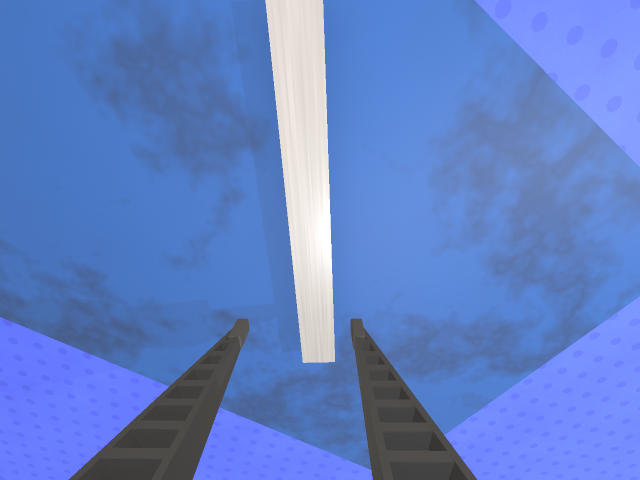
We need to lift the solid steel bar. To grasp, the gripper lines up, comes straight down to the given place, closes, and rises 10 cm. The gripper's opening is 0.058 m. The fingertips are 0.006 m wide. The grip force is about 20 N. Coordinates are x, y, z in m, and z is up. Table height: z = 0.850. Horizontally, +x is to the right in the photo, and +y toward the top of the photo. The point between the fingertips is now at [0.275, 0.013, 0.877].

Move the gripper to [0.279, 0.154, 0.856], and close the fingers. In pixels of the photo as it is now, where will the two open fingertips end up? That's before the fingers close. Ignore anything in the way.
[236, 31] and [370, 27]

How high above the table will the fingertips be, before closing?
0.006 m

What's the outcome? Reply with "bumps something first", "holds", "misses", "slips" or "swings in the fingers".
swings in the fingers
